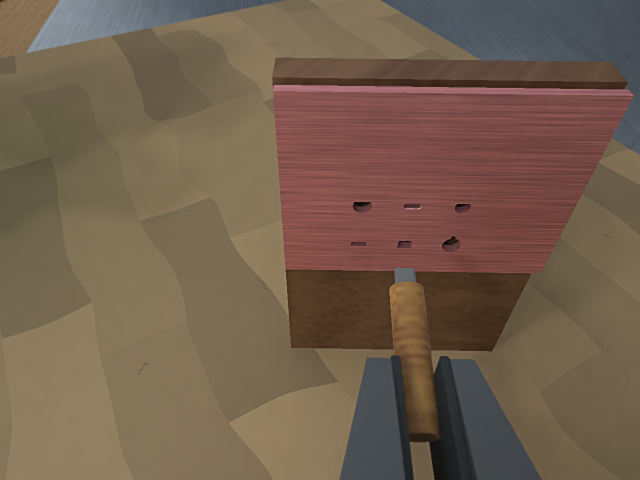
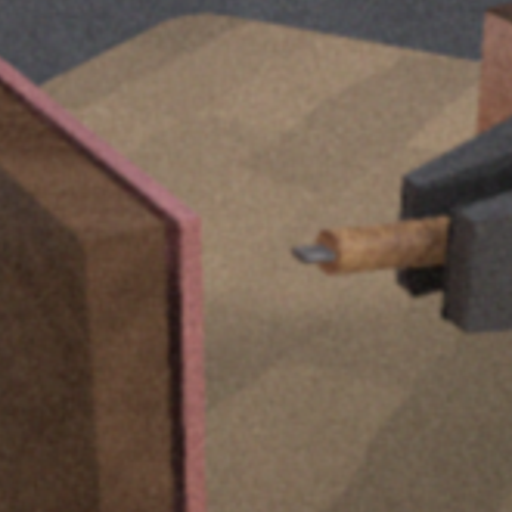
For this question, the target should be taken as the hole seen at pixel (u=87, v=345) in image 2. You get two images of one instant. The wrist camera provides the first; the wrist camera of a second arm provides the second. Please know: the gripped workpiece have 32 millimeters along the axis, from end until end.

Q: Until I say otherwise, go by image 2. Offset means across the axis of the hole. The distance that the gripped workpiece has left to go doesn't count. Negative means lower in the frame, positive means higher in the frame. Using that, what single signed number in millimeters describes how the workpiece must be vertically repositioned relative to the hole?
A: -4 mm
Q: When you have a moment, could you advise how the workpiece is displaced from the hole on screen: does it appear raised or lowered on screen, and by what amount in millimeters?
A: Raised, 4 mm
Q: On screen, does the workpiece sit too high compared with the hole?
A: Yes
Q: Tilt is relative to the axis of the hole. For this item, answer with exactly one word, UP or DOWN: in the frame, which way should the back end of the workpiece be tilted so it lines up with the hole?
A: UP
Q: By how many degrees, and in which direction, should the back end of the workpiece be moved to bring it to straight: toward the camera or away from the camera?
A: 3.7°, toward the camera
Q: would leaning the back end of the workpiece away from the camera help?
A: no
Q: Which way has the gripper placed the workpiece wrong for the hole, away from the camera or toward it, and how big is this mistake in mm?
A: Toward the camera, 10 mm.
